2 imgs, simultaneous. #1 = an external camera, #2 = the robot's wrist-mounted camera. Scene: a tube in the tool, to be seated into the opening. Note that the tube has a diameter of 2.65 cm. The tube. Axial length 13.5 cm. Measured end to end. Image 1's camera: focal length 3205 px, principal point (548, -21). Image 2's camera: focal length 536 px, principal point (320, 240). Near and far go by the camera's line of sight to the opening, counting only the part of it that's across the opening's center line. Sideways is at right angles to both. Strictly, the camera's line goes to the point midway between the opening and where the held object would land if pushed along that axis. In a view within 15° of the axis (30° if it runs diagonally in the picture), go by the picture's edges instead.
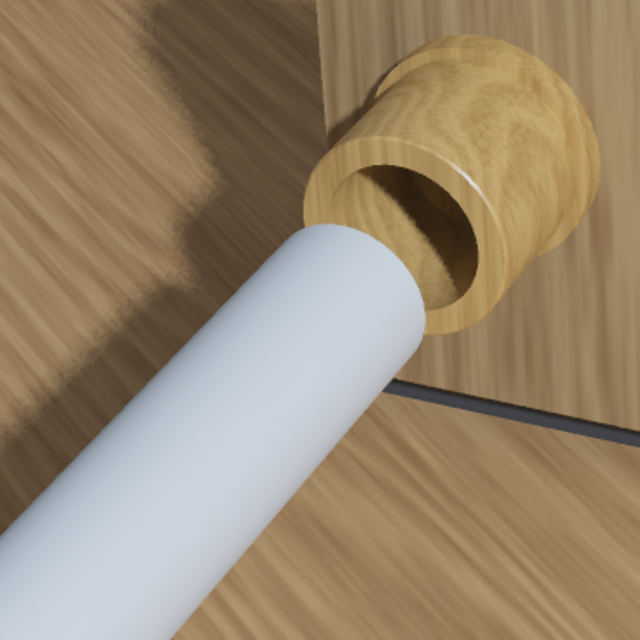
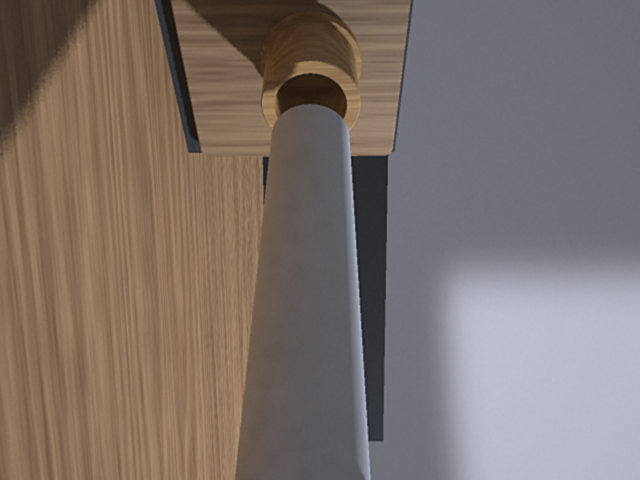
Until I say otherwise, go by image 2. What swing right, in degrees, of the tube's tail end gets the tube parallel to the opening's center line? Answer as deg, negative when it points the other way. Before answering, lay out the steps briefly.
Tip at (310, 138)
50 mm back along its center line: (308, 245)
If it were straight, that would be at (309, 246)
The difference has a component of 1.7 px left
At about 3.6 px/mm, that's 1.7 / 3.6 = 0.5 mm
Its tail end leans asin(0.5 / 50) = 1° that way, so its tip points right
Answer: 1

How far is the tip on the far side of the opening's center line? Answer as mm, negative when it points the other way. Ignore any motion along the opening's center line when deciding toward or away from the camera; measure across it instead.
0.0

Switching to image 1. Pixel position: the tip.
(348, 298)

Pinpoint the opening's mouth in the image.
(402, 238)

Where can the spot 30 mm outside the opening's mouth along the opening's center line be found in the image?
(316, 333)

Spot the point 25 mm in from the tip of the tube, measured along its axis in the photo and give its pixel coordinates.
(271, 383)

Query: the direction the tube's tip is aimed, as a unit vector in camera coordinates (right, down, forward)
[0.41, -0.42, 0.81]

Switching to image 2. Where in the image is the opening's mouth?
(310, 106)

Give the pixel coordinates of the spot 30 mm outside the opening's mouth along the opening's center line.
(310, 157)

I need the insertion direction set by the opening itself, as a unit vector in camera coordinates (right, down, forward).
[-0.01, -0.73, 0.68]

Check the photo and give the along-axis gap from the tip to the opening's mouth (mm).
19.4 mm

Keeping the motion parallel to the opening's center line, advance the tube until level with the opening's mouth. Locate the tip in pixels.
(310, 106)

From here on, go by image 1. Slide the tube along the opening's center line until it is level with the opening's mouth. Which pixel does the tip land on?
(402, 238)
